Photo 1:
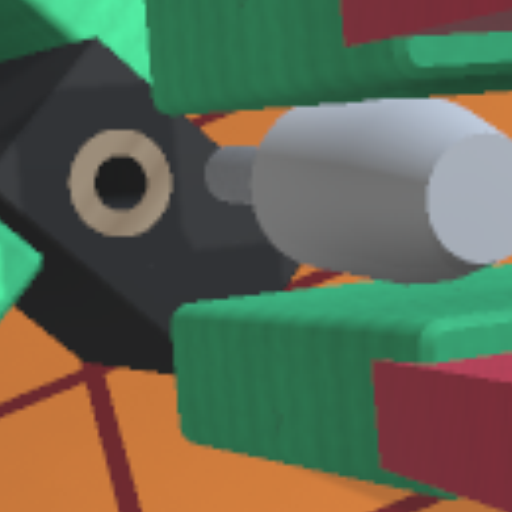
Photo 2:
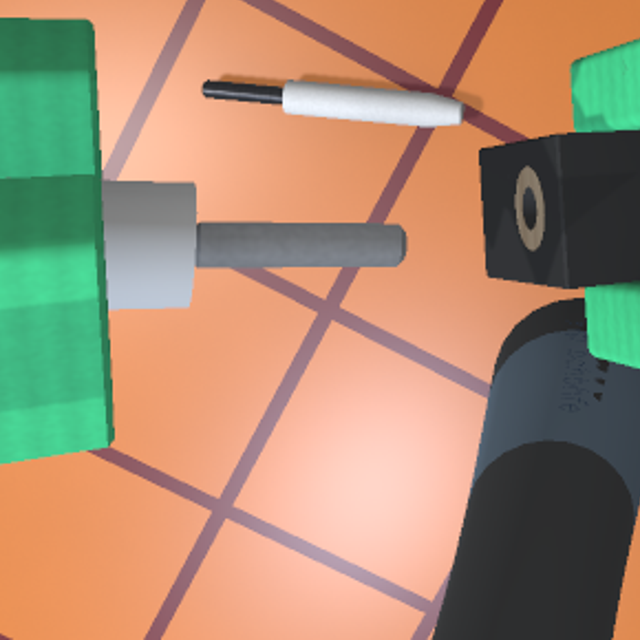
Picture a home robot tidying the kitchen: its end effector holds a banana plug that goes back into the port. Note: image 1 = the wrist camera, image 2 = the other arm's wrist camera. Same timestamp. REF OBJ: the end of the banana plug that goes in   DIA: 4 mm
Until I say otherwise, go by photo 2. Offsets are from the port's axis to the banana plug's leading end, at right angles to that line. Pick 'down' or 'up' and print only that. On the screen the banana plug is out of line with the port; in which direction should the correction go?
up

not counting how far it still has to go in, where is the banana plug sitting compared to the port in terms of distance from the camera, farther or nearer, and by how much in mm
farther, 3 mm

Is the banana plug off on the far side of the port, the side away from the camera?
Yes

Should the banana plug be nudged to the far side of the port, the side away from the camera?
No

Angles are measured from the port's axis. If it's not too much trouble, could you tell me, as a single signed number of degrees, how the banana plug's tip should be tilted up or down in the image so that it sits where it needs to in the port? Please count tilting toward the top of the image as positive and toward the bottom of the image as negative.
+5°

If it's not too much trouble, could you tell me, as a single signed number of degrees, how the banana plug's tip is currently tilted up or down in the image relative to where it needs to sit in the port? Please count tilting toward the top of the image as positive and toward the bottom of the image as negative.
-5°
